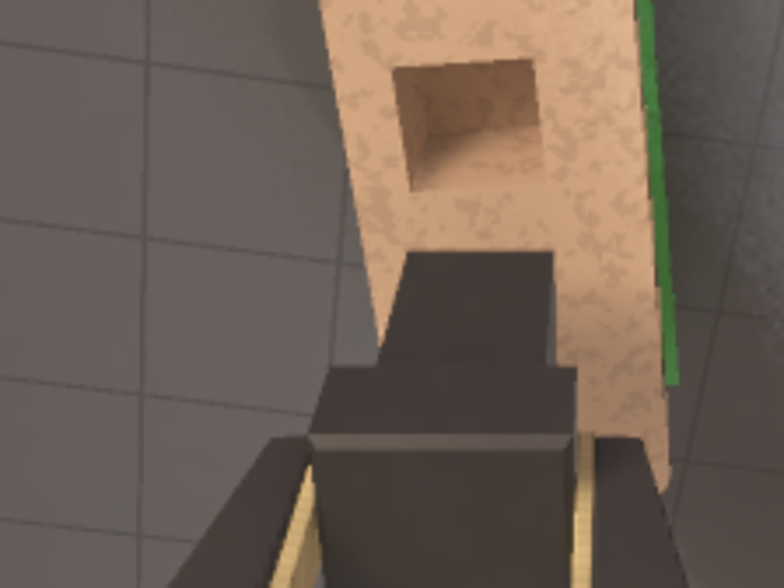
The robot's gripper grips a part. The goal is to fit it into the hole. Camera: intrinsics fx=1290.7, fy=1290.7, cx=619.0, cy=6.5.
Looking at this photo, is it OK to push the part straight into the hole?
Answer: No. Turn the part 4° counterclockwise, as seen from its tail end. Shift the part 6.1 mm left and 17.4 mm toward the camera. Then guide it straight in.

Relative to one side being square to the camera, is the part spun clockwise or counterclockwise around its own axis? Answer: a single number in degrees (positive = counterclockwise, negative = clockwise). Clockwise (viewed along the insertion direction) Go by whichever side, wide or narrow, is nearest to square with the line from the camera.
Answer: 10

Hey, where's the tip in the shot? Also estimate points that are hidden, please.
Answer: x=484, y=309

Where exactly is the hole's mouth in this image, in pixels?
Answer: x=470, y=126

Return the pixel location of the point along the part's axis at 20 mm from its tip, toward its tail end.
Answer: x=466, y=417

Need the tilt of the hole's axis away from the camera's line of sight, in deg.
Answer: 28

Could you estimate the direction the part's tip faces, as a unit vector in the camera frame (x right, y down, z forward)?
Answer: [0.00, -0.38, 0.93]

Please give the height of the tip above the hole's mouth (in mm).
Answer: 13.7

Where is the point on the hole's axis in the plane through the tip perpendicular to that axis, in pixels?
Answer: x=458, y=179

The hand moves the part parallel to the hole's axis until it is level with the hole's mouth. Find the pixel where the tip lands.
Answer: x=494, y=248
